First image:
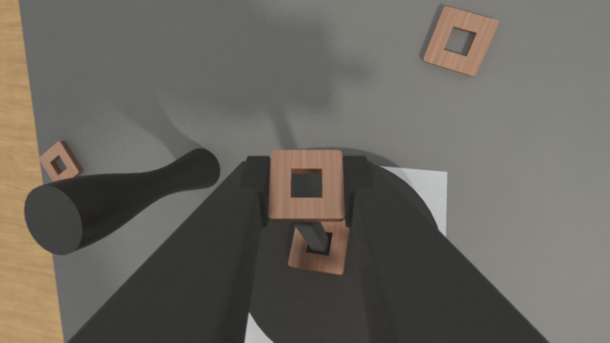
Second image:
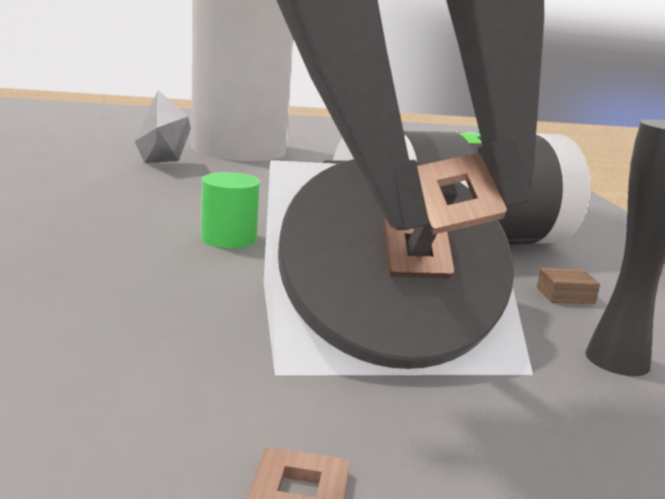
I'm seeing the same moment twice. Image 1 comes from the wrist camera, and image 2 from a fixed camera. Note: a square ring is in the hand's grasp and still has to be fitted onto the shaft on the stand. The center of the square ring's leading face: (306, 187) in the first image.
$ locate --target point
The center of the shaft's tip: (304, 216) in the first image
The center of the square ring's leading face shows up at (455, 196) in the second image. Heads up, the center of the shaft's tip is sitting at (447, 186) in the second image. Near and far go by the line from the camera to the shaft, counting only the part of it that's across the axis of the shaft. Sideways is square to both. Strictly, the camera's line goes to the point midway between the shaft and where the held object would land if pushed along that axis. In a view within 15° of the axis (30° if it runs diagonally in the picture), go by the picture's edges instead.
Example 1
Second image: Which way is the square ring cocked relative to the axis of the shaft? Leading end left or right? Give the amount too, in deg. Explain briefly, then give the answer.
Leading end at (455, 196)
10 mm back along its center line: (459, 177)
If it were straight, that would be at (465, 177)
The difference has a component of 5.2 px left
At about 3.32 px/mm, that's 5.2 / 3.32 = 1.6 mm
Its tail end leans asin(1.6 / 10) = 9° that way, so its leading end points right
Final answer: 9° right
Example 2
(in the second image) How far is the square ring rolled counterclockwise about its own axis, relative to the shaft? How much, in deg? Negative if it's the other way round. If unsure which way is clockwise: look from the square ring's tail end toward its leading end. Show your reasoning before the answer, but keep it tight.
Across its leading end, its midline runs from (419, 204) to (491, 188)
Matched to the shaft, that would run from (418, 199) to (493, 194)
So it's rolled about 11° counterclockwise
Final answer: +11
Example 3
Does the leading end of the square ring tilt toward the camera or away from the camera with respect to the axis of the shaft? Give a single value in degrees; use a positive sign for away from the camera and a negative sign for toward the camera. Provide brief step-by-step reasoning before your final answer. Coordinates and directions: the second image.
If it were straight, the square ring would be seen about 41° from end-on
It's seen about 36° from end-on
Its tail end leans 41 - 36 = 5° toward the camera, so its leading end points away from the camera
Final answer: +5
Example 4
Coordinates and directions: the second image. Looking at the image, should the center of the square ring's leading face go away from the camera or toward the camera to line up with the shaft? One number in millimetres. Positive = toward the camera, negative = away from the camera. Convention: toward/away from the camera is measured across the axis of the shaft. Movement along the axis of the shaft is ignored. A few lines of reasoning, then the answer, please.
The second image: leading end at (455, 196), shaft at (447, 186)
The first image: leading end at (306, 187), shaft at (304, 216)
Let g be the gap along the axis, d the offset away from the second image's camera, and s the offset to the right in the second image
s ≈ 3.9 mm
In the second image it looks -1.8 mm out along the axis: 0.67 g + 0.75 d - 0.01 s = -1.8
In the first image it looks 5.7 mm across the axis (right is positive): -0.94 d - 0.35 s = 5.7
Solving: g = 5.8 mm, d = -7.5 mm
Final answer: -7.5
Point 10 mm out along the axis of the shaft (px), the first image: (298, 206)
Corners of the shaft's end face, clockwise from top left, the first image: (298, 208), (313, 210), (310, 225), (294, 223)
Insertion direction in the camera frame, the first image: [0.18, 0.43, 0.89]
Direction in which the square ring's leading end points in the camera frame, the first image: [0.00, 0.41, 0.91]
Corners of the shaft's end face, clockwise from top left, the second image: (438, 179), (453, 180), (456, 193), (440, 192)
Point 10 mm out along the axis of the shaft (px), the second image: (456, 167)
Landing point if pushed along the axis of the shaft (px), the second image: (450, 207)
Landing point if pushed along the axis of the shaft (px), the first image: (309, 193)
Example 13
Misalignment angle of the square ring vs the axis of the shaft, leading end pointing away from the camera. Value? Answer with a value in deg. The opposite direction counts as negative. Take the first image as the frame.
+6
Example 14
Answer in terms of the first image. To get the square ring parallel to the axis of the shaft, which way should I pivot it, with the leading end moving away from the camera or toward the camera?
Toward
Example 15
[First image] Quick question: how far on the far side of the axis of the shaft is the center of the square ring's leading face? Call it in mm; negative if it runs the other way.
+6.6
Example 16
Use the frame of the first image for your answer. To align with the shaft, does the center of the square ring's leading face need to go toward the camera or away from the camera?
Toward
